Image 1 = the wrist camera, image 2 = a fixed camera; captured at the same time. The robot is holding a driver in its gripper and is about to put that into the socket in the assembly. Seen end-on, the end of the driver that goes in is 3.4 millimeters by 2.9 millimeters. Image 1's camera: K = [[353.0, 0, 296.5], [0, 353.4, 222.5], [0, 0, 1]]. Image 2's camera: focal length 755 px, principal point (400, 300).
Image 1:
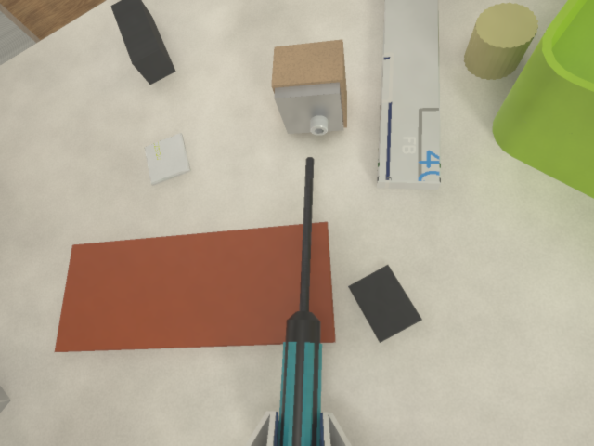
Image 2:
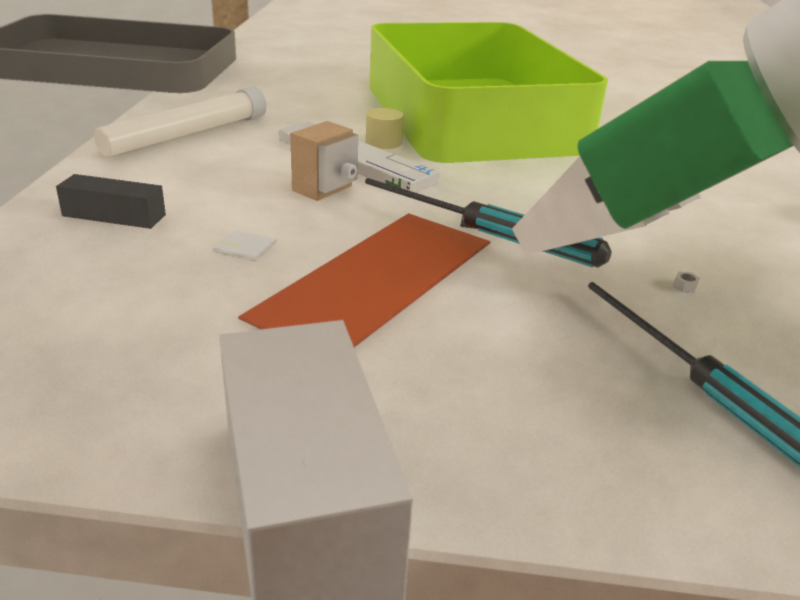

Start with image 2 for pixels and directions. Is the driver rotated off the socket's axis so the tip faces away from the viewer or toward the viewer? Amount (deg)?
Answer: away, 1 degree
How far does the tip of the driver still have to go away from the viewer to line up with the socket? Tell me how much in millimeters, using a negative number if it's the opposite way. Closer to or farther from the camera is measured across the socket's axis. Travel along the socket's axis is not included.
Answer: 3
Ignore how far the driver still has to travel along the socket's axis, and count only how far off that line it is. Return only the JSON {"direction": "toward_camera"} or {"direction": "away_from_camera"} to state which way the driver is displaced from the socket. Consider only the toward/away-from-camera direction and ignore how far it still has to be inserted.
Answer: {"direction": "toward_camera"}
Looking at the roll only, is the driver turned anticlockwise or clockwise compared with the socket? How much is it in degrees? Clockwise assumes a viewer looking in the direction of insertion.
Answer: Can't tell exactly from this view: somewhere between 35 degrees clockwise and 1 degree anticlockwise. A closer look or another angle would help.
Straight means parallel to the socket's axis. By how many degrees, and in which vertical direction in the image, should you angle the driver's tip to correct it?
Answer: 3° up
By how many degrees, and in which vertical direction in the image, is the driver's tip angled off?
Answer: 3° down
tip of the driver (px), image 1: (310, 158)
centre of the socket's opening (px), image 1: (318, 131)
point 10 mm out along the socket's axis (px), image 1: (318, 152)
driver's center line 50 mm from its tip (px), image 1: (305, 280)
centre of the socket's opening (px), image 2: (352, 172)
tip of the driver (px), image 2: (366, 180)
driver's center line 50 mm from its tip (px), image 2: (446, 205)
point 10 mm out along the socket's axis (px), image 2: (367, 177)
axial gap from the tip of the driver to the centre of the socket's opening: 12 mm
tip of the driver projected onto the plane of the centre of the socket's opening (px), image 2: (348, 173)
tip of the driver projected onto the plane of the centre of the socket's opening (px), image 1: (310, 131)
